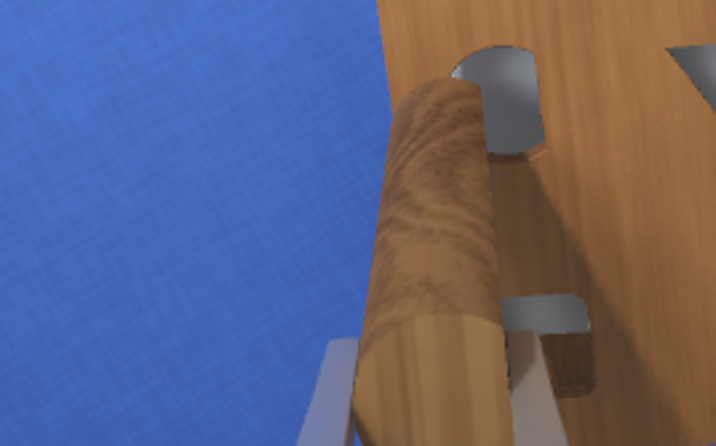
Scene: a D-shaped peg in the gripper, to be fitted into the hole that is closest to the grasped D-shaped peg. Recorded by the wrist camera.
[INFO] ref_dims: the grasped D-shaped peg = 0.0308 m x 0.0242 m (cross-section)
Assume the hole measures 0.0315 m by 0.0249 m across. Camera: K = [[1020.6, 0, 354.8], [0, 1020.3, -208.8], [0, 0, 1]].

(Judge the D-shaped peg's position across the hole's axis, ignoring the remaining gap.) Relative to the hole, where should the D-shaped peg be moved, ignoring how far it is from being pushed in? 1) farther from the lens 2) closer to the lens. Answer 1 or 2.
2
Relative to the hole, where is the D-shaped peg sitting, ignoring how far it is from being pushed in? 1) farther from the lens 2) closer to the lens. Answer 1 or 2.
1
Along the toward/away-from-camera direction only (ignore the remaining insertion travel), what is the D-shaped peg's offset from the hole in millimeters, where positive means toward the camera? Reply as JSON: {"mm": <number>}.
{"mm": -5}
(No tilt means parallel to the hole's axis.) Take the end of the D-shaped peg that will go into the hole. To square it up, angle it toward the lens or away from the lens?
Toward the lens
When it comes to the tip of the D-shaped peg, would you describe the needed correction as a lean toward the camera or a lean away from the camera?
Toward
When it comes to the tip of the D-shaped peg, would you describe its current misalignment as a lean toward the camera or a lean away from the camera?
Away
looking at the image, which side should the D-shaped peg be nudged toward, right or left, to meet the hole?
right
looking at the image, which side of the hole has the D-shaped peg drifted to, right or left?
left
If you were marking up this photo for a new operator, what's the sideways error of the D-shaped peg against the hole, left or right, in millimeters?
Left, 14 mm
